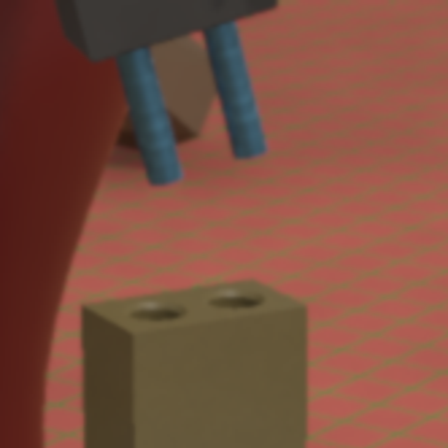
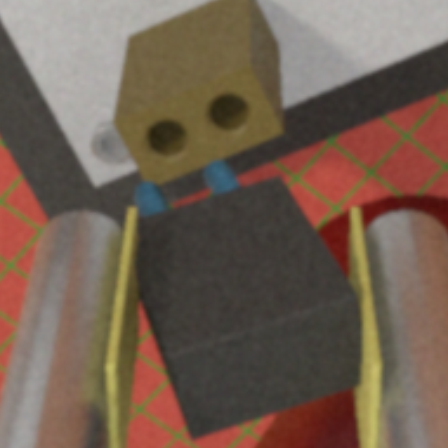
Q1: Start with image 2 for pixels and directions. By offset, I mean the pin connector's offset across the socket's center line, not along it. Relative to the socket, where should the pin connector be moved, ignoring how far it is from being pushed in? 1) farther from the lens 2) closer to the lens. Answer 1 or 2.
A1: 2
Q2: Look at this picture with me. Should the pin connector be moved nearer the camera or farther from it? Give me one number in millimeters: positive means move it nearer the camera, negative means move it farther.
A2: +0.8 mm
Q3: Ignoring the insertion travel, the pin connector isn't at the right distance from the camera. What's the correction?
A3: Bring it closer to the camera.
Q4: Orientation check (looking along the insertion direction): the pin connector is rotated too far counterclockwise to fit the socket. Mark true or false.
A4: False
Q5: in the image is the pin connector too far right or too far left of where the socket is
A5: too far left
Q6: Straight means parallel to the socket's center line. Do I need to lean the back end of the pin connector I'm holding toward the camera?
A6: No.
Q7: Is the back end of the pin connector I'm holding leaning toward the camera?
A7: Yes.
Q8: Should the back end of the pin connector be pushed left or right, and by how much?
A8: Left, 14°
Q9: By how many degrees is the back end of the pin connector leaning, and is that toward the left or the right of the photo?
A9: 14°, toward the right.
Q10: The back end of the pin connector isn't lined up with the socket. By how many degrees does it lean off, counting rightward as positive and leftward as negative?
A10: +14°
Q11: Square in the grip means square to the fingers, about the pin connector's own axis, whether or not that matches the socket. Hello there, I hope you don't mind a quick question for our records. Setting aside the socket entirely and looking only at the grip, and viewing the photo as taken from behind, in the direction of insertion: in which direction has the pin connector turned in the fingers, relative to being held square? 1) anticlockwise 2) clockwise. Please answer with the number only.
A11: 1
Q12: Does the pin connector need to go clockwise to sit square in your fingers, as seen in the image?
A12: Yes
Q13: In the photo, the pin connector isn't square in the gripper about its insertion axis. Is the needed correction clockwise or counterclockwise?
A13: Clockwise
